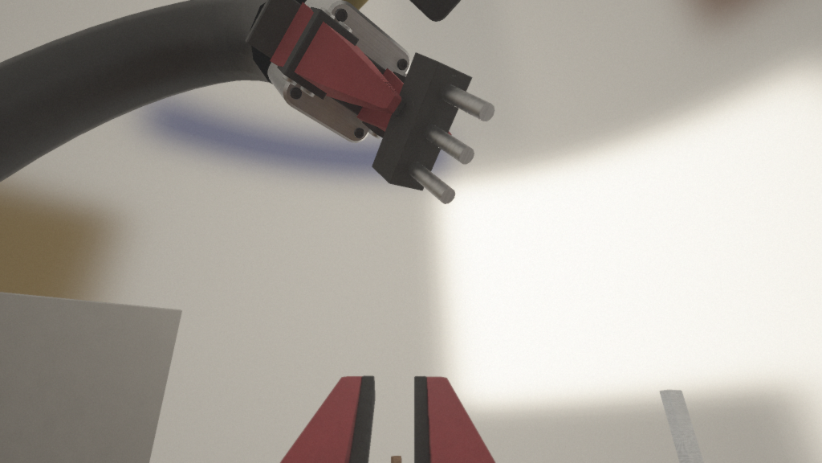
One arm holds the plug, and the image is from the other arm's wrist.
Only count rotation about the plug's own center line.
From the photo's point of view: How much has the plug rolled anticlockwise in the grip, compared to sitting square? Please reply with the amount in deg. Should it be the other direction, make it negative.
14
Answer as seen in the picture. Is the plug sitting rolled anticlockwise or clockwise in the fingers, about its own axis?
anticlockwise
